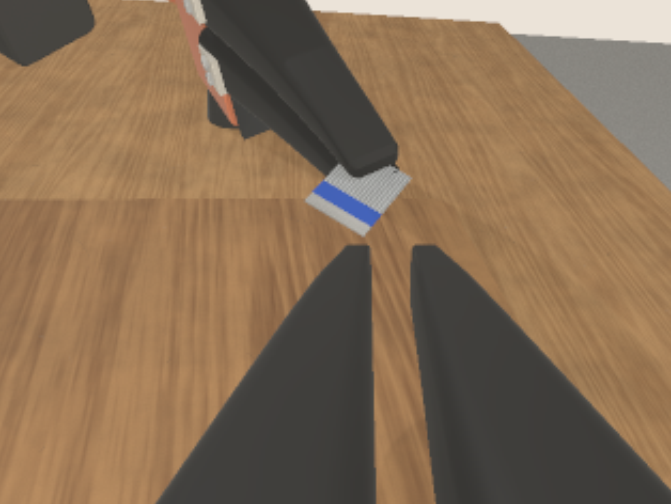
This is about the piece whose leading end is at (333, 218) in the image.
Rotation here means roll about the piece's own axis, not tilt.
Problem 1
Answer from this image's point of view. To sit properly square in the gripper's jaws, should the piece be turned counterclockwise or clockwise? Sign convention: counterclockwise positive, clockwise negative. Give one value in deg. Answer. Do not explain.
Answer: 15
